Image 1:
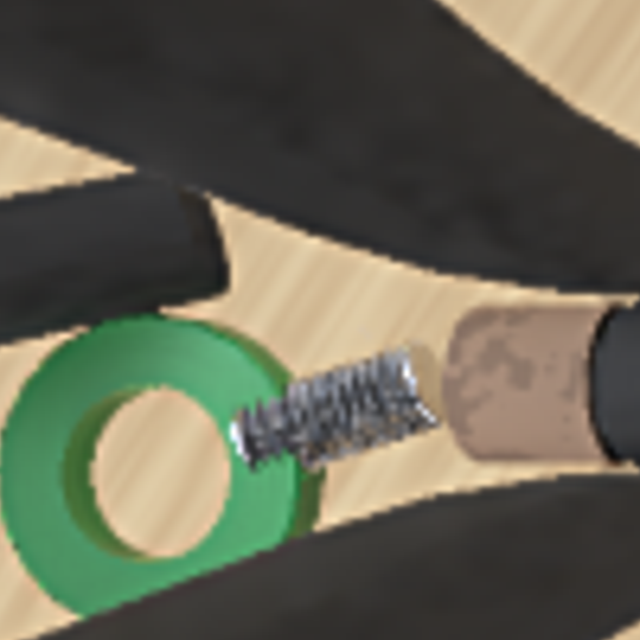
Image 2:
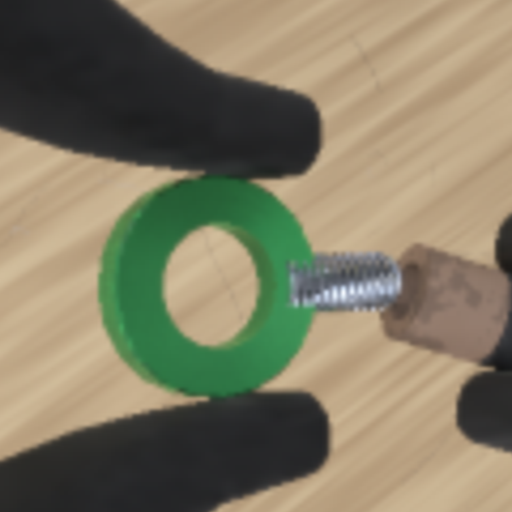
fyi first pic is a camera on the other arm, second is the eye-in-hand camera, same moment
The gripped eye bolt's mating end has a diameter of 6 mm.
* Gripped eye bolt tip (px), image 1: (432, 382)
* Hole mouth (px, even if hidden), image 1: (485, 384)
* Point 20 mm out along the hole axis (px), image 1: (213, 384)
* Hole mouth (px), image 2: (404, 290)
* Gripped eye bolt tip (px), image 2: (385, 281)
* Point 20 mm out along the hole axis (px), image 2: (222, 232)
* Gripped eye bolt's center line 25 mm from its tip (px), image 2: (150, 288)
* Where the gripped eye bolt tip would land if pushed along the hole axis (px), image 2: (410, 289)
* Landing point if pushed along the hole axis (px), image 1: (474, 382)
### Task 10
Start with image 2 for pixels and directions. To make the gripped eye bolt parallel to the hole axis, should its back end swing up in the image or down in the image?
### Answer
Up
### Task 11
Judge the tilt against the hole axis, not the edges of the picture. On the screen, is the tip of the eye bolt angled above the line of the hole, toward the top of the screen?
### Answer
Yes
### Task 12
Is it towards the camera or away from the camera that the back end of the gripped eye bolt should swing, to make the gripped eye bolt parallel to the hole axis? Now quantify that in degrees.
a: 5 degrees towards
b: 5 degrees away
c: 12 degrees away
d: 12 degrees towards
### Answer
c
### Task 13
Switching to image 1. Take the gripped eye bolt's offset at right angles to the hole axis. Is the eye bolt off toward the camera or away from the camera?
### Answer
toward the camera
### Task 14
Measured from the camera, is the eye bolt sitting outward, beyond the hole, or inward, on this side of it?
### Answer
Inward
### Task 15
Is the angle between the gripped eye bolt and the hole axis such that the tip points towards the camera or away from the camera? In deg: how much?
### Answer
Away, 9 degrees
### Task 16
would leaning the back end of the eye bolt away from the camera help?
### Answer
yes
